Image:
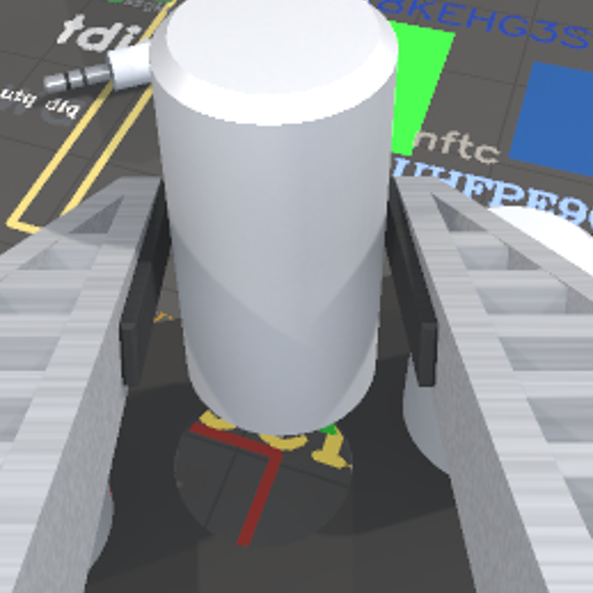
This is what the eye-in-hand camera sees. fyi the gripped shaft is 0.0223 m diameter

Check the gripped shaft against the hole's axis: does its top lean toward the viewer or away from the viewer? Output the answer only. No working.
Away
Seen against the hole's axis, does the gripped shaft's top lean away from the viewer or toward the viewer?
Away
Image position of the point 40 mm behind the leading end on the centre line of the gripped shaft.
(274,99)
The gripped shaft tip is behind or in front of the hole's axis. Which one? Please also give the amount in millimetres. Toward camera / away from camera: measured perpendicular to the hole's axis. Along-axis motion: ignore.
Behind, 3.9 mm
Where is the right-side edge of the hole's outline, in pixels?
(352,460)
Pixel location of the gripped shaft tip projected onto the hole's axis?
(261,391)
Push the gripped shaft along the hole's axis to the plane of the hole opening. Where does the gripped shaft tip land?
(281,433)
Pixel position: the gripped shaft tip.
(281,362)
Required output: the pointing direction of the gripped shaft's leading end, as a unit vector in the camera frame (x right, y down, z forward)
[0.04, 0.76, 0.65]
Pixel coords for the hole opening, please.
(263,461)
